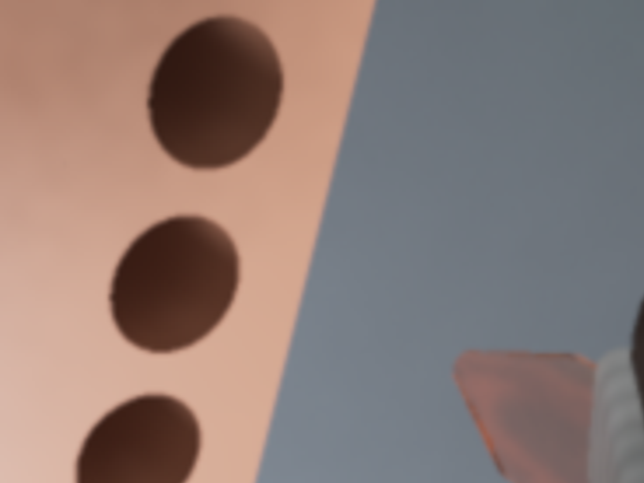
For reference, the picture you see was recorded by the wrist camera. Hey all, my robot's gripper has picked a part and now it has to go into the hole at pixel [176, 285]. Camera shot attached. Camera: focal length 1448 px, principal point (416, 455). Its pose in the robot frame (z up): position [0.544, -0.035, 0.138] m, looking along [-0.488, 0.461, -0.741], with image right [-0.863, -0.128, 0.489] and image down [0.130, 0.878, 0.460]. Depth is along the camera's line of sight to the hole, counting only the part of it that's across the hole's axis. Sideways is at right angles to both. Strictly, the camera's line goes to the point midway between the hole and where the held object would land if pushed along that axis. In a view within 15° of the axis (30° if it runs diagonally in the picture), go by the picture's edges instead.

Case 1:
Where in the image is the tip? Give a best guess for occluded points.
(465, 366)
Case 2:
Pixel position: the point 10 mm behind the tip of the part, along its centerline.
(568, 433)
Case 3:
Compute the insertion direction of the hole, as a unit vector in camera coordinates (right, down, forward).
[-0.61, -0.46, 0.65]
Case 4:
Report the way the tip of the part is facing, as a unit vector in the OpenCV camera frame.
[-0.61, -0.46, 0.65]
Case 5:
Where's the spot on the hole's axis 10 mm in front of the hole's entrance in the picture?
(244, 336)
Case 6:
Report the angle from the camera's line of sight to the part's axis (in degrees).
49
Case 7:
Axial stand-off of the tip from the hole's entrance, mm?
29 mm
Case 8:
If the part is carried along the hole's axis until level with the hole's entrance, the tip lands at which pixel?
(230, 211)
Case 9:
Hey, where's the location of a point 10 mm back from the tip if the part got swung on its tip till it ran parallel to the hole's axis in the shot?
(568, 433)
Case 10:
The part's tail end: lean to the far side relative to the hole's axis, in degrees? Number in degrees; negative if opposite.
0
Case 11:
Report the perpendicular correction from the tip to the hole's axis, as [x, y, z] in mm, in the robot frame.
[4.4, 5.7, 0.5]
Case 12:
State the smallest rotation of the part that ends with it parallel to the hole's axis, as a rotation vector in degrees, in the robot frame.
[0, 0, 0]
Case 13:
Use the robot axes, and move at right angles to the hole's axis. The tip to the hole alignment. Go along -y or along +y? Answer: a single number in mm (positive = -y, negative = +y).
-6
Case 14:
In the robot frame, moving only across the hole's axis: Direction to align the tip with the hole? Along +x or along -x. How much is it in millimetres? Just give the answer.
4 mm +x
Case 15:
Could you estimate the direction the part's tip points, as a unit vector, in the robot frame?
[0.15, -0.02, -0.99]
